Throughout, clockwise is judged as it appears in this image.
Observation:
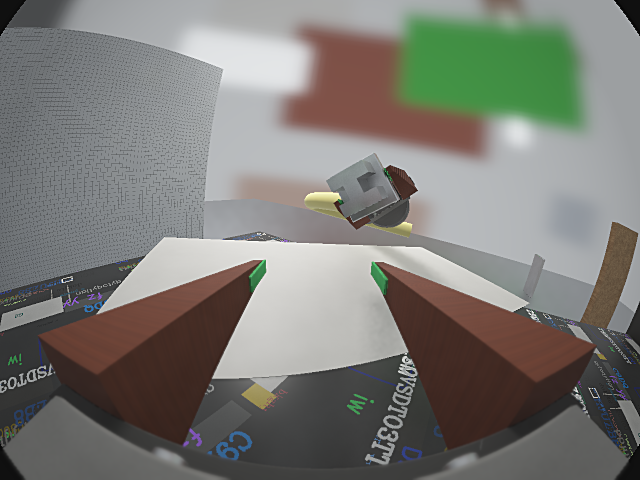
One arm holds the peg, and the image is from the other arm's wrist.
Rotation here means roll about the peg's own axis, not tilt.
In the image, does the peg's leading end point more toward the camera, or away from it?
toward

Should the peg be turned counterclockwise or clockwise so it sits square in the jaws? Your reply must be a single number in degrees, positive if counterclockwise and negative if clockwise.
6

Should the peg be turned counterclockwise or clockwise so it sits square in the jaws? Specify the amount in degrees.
counterclockwise, 6 deg
